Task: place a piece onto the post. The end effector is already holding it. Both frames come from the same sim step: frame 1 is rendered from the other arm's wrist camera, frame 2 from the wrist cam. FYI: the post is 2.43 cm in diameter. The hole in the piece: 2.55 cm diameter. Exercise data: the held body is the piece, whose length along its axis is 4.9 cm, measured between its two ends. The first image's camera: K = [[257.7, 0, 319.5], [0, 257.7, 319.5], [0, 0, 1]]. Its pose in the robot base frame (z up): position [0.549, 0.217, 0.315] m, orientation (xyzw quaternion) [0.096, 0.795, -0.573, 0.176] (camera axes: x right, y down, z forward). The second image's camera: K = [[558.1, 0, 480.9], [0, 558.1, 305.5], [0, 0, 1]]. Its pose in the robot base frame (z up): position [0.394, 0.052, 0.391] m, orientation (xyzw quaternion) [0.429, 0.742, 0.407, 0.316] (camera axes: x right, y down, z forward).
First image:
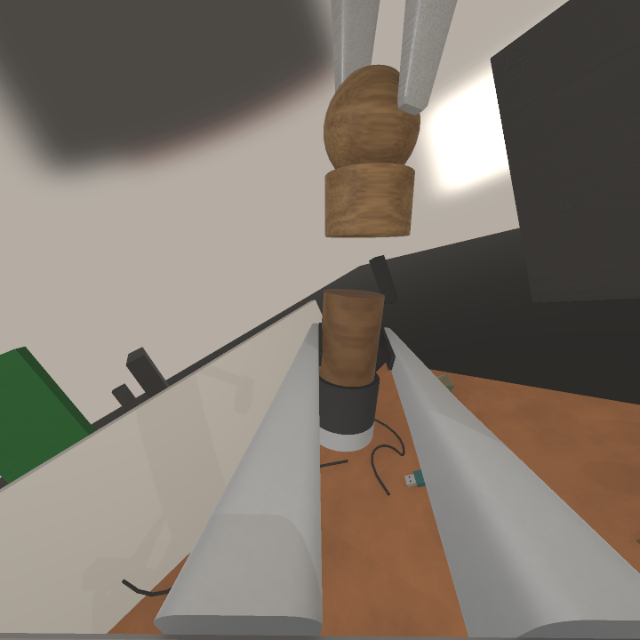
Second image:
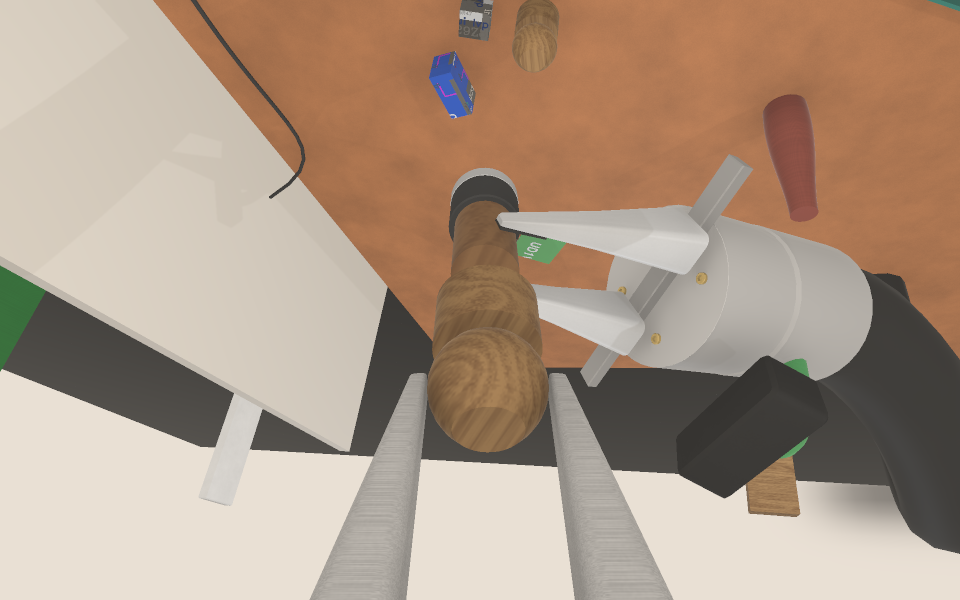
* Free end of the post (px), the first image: (354, 292)
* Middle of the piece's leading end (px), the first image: (366, 236)
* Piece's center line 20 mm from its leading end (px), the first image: (368, 178)
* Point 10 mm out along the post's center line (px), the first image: (356, 267)
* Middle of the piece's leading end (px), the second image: (486, 304)
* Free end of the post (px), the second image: (485, 275)
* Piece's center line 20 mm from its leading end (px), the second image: (487, 349)
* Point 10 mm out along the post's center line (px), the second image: (485, 290)
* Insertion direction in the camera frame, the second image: [0.00, -0.58, 0.82]
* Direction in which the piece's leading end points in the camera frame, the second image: [0.00, -0.65, 0.76]
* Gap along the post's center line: 22.0 mm
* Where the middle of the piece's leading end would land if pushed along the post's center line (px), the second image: (486, 268)
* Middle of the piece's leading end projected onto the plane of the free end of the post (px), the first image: (360, 293)
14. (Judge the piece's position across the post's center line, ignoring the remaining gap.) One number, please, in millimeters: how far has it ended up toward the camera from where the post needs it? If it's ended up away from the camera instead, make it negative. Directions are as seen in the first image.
-1.2 mm
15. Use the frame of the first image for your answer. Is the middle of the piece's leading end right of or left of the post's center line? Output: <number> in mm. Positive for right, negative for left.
2.5
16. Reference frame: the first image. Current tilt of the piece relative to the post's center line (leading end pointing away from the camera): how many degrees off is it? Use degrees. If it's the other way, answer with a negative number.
2.8
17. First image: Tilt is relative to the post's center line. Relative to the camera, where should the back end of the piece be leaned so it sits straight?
Away from the camera
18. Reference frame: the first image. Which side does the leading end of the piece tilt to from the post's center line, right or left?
Right
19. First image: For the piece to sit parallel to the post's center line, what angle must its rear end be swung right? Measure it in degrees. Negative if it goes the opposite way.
4.2
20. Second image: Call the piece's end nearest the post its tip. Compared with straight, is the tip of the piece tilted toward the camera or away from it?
The tip is tilted 5.1° toward the camera.
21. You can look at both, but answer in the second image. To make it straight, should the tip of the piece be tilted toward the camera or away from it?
The tip should be tilted 5.1° away from the camera.
